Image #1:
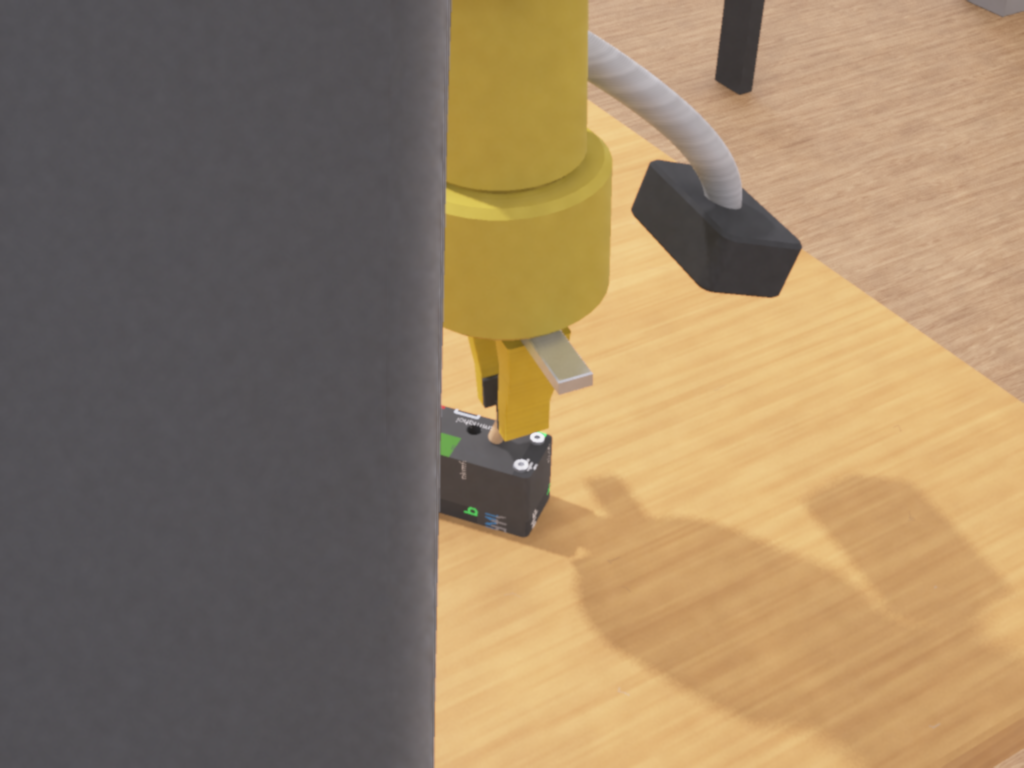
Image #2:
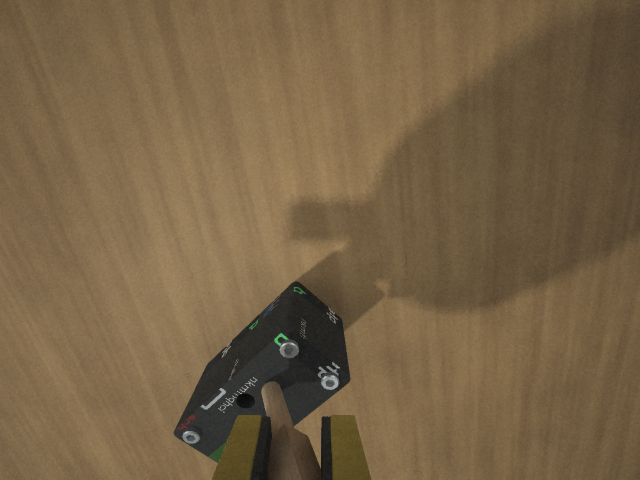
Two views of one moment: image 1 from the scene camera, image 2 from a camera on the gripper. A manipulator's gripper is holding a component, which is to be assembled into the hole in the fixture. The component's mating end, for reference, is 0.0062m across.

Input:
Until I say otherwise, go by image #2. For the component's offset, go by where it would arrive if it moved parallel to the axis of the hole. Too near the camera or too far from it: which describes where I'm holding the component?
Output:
Too near the camera.
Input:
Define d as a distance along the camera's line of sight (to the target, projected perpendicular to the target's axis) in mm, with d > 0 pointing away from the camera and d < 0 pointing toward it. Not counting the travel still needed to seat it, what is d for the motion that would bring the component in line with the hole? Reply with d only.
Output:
7.9
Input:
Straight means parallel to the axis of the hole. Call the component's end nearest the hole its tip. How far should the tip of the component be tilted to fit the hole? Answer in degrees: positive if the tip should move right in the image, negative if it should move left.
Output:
+16°
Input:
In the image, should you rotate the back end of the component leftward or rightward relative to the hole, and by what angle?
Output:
Leftward, 16°
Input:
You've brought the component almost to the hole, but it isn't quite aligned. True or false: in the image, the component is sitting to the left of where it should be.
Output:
False
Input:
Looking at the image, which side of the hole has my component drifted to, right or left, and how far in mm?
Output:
Right, 7.4 mm
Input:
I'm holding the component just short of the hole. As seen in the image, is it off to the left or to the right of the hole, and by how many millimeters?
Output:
To the right, 7.4 mm
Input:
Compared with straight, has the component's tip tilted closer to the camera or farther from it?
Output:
Farther from the camera.
